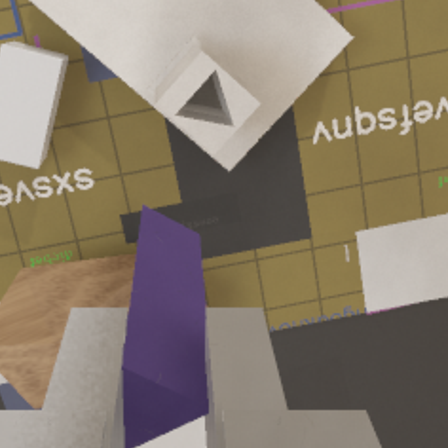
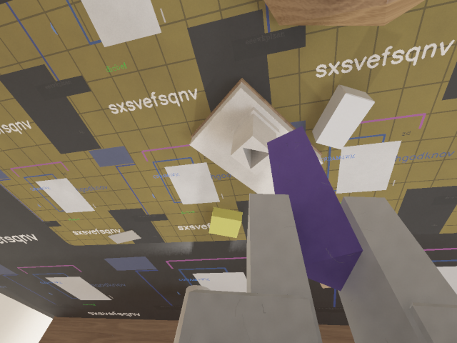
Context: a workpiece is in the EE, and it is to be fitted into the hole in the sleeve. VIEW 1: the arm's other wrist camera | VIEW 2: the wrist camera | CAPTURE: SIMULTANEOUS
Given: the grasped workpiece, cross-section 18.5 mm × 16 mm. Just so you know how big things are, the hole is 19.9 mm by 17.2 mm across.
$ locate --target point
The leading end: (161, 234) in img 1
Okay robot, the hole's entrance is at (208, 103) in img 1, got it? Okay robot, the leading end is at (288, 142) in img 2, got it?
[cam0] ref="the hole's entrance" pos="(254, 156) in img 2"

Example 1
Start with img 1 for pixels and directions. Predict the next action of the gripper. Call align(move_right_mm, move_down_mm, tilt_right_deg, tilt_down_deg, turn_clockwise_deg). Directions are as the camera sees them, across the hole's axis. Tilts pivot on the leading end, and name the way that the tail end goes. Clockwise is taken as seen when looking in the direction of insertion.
align(15.6, -32.2, 2, -4, 42)
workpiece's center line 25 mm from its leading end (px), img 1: (159, 280)
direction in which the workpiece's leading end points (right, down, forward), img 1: [0.00, -0.32, 0.95]
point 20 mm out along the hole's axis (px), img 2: (254, 175)
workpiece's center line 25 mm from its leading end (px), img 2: (297, 171)
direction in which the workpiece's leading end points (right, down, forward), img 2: [0.07, -0.58, 0.81]
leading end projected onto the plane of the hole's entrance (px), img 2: (283, 115)
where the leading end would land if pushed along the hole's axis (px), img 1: (160, 199)
